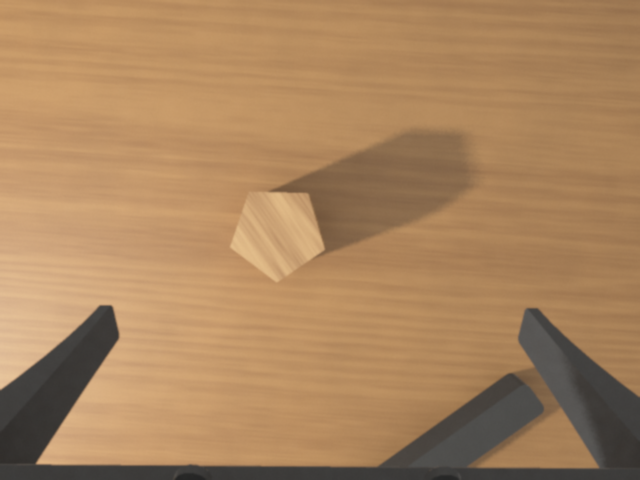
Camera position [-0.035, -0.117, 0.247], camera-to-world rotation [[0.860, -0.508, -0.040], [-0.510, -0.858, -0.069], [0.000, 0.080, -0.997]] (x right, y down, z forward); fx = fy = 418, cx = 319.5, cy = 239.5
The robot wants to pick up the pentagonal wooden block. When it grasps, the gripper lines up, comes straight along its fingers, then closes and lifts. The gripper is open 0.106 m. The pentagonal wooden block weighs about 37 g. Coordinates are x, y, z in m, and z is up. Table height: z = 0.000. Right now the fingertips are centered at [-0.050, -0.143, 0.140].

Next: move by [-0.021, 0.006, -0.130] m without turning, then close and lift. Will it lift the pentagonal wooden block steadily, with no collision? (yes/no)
no

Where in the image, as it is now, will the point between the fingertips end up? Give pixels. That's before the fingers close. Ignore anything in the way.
[283, 268]

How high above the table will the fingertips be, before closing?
0.010 m
